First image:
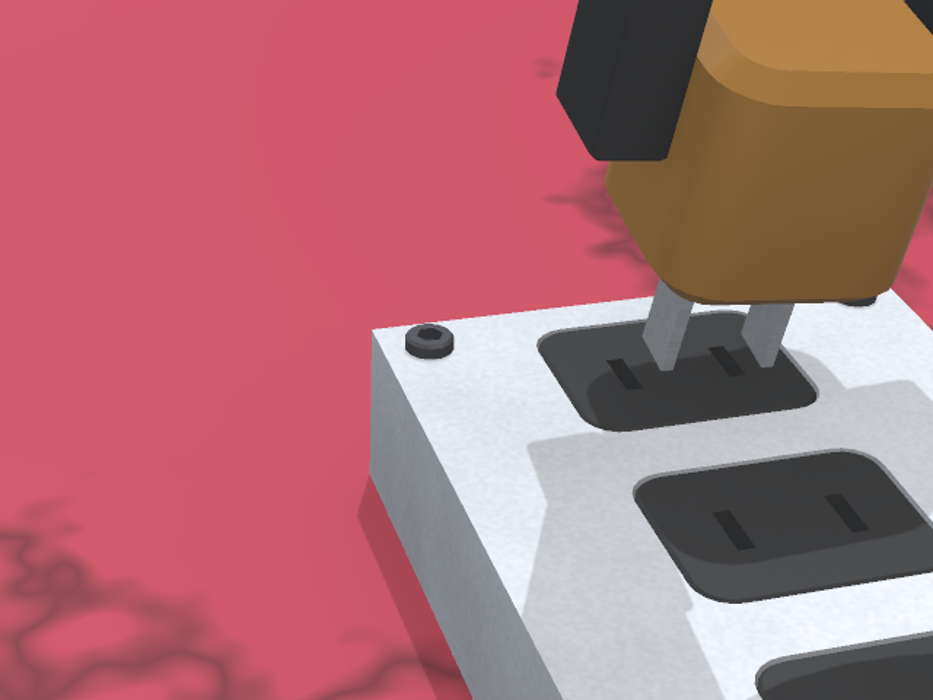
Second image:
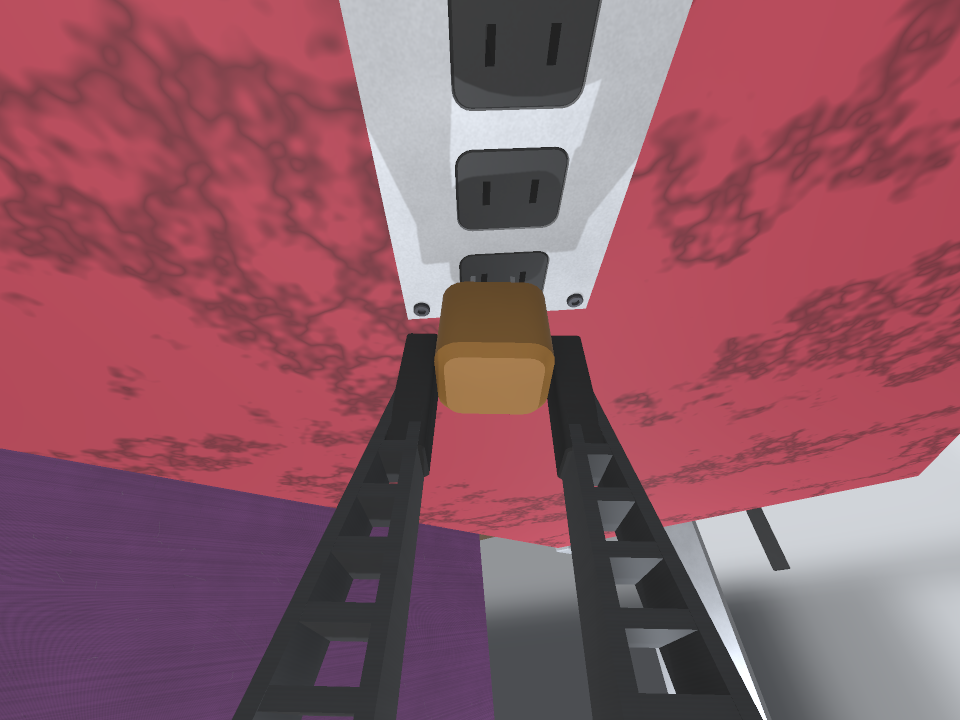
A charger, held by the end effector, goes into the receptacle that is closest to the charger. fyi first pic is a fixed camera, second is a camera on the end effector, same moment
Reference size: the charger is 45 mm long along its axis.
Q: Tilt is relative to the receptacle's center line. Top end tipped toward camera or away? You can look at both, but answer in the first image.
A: toward
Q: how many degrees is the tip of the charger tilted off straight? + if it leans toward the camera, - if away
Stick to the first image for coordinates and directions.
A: -6°
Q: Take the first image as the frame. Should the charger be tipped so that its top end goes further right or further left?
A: left
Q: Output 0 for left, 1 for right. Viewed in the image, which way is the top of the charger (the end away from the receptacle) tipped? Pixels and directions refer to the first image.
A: 1
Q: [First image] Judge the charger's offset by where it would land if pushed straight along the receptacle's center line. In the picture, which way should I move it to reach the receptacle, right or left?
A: left
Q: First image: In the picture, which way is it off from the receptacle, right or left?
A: right
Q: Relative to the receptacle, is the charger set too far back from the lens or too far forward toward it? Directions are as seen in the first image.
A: Too far back from the lens, 2 mm.
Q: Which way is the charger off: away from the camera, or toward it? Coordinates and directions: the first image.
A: away
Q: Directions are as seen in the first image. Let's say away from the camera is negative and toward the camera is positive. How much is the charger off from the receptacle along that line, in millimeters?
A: -2 mm
